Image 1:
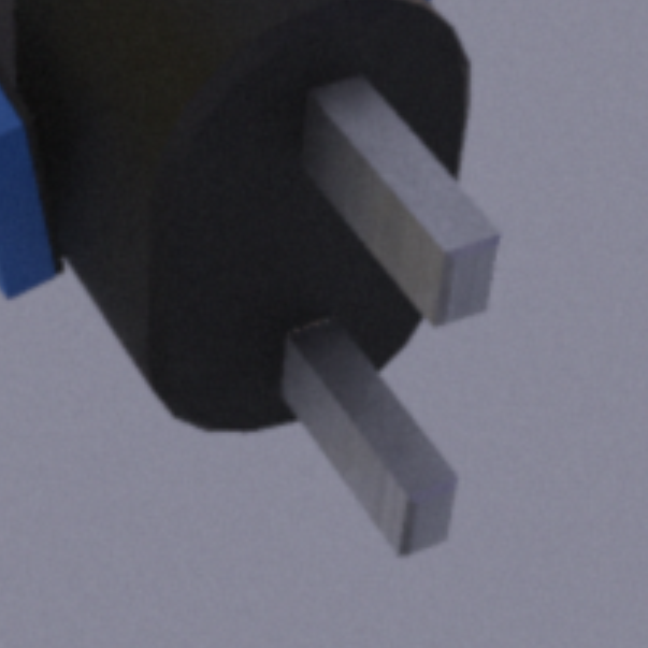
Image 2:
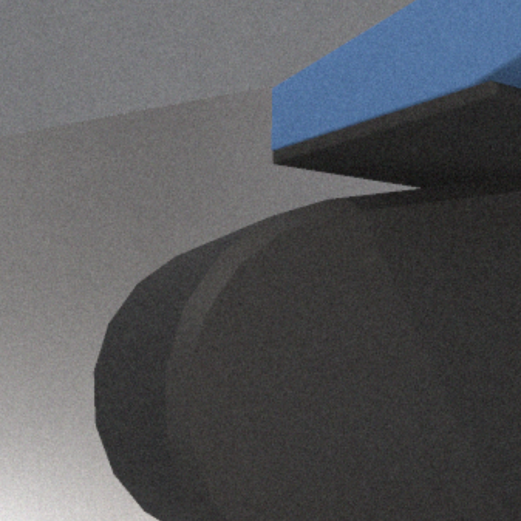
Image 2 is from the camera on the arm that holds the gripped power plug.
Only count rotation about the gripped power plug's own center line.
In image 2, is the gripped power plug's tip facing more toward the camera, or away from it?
away
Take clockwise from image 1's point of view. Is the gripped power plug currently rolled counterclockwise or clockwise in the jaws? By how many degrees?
clockwise, 11°
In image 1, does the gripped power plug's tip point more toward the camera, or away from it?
toward
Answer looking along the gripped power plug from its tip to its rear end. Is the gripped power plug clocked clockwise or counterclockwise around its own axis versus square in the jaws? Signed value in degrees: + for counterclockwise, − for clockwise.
-11
